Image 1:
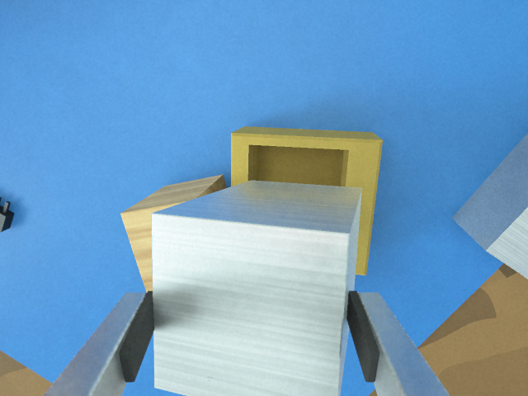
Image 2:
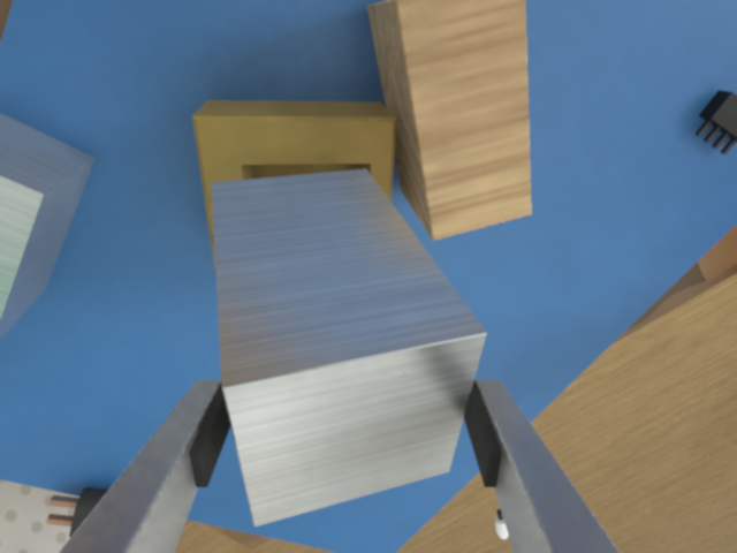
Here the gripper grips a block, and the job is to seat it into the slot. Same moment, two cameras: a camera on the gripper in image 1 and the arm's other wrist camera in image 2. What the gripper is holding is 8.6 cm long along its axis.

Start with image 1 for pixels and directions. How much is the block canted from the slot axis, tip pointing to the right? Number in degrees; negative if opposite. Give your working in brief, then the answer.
Tip at (301,237)
50 mm back along its center line: (275,273)
If it were straight, that would be at (295,291)
The difference has a component of 22.9 px to the left
At about 2.81 px/mm, that's 22.9 / 2.81 = 8.1 mm
Its back end leans asin(8.1 / 50) = 9° that way, so its tip points to the right
Final answer: 9
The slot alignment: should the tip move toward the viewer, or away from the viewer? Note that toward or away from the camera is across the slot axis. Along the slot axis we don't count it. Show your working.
Image 1: tip at (301,237), slot at (295,195)
Image 2: tip at (296,240), slot at (309,223)
Let g be the gap along the axis, d the offset away from image 1's camera, and s the offset to the right in image 1
s ≈ 6.9 mm
In image 1 it looks 19.5 mm out along the axis: 0.28 g + 0.96 d - 0.06 s = 19.5
In image 2 it looks 6.0 mm out along the axis: 0.4 g - 0.91 d - 0.14 s = 6.0
Solving: g = 38.8 mm, d = 9.4 mm
Final answer: toward
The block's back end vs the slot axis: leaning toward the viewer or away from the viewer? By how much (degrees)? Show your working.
Tip at (301,237)
50 mm back along its center line: (275,273)
If it were straight, that would be at (295,291)
The difference has a component of 12.4 px toward the viewer
At about 2.5 px/mm, that's 12.4 / 2.5 = 5.0 mm
Its back end leans asin(5.0 / 50) = 6° that way, so its tip points away from the viewer
Final answer: toward, 6°
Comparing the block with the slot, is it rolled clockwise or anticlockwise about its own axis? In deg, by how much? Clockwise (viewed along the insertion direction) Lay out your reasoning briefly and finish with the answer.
Across its tip, its midline runs from (249,232) to (357,244)
Matched to the slot, that would run from (249,231) to (357,245)
So it's rolled about 1° anticlockwise
Final answer: anticlockwise, 1°
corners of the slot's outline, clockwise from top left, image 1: (248,144), (349,150), (339,244), (246,236)
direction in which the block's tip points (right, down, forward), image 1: [0.29, -0.15, 0.95]
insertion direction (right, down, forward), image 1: [0.14, -0.28, 0.95]
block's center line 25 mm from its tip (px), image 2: (309,279)
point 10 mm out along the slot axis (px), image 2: (310,232)
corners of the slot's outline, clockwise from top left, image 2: (241,164), (371,163), (366,272), (253,277)
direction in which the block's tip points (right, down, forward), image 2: [-0.29, -0.57, 0.77]
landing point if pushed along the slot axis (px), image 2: (295,203)
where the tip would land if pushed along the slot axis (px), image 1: (304,212)
